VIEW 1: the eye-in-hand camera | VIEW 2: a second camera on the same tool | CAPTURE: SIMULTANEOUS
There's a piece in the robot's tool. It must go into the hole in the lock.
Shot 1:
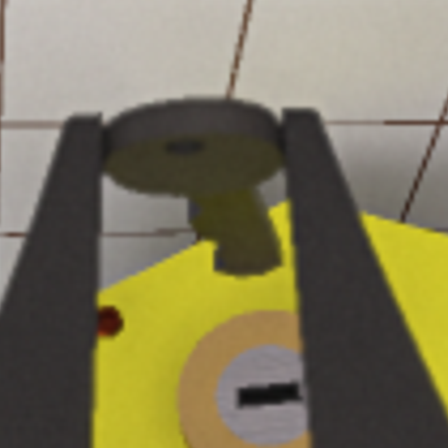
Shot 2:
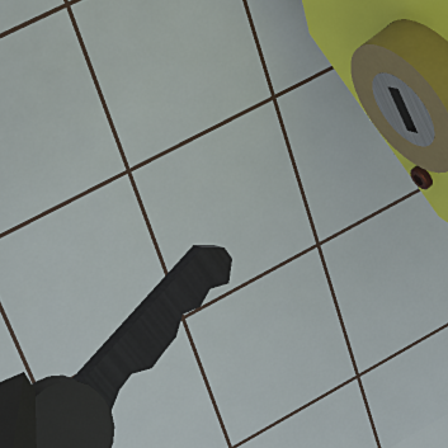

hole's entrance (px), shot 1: (269, 394)
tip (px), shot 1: (250, 265)
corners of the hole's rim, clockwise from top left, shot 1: (235, 387), (300, 381), (302, 401), (237, 408)
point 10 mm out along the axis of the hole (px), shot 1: (266, 364)
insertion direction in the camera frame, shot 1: [0.05, 0.58, 0.82]
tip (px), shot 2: (223, 251)
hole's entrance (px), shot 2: (403, 109)
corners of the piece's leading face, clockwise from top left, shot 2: (214, 245), (224, 247), (232, 258), (222, 256)
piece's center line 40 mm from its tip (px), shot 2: (59, 433)
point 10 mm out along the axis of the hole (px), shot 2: (357, 145)
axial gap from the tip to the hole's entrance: 39 mm
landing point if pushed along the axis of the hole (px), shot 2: (404, 112)
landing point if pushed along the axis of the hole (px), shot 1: (264, 395)
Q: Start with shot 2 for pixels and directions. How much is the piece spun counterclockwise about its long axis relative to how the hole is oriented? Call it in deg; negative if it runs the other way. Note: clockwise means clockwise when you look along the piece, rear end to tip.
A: -2
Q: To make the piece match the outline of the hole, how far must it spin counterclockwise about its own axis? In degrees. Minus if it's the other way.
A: 2
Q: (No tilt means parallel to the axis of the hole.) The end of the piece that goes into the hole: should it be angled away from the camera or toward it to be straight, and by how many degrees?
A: Toward the camera, 5°
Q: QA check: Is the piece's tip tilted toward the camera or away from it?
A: The tip is tilted 5° away from the camera.
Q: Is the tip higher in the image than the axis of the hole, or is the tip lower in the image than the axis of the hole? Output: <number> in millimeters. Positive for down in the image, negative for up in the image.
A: 1
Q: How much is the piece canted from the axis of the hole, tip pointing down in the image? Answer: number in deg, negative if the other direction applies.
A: -10
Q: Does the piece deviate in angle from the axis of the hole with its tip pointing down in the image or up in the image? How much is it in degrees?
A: up, 10 degrees
